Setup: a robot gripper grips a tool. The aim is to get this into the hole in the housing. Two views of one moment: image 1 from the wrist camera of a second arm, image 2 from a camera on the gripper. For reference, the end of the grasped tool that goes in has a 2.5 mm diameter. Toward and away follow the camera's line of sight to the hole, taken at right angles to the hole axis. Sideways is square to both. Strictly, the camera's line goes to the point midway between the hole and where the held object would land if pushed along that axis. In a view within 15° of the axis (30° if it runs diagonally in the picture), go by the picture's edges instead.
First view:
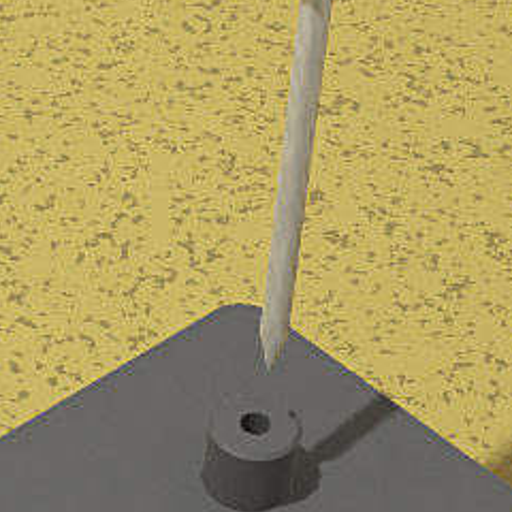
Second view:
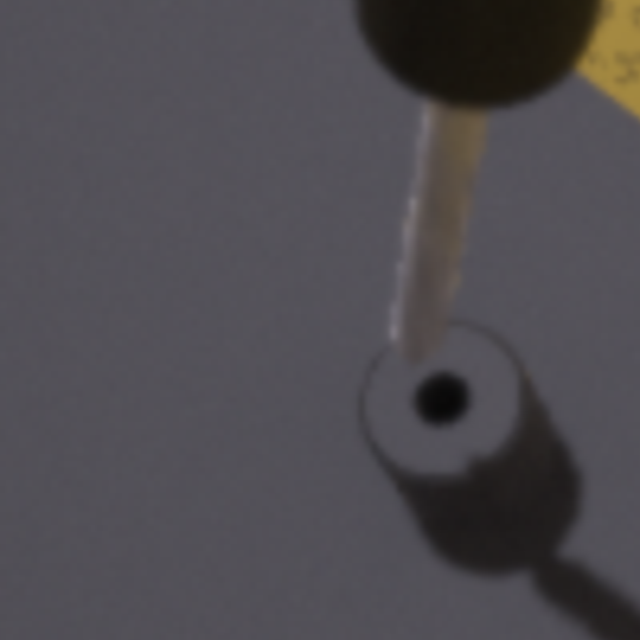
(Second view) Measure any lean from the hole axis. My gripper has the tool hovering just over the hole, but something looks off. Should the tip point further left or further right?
Further right.
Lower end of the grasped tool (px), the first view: x=269, y=370
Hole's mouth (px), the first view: x=255, y=423
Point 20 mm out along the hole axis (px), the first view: x=279, y=251
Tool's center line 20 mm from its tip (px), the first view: x=297, y=153
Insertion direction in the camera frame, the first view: [-0.01, 0.71, 0.71]
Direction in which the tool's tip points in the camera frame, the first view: [-0.04, 0.87, 0.50]
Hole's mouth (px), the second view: x=442, y=399
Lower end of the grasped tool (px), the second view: x=413, y=362
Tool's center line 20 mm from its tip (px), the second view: x=443, y=189
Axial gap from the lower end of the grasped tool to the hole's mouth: 6.6 mm
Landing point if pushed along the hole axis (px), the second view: x=442, y=410
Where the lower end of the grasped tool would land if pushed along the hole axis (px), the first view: x=261, y=424
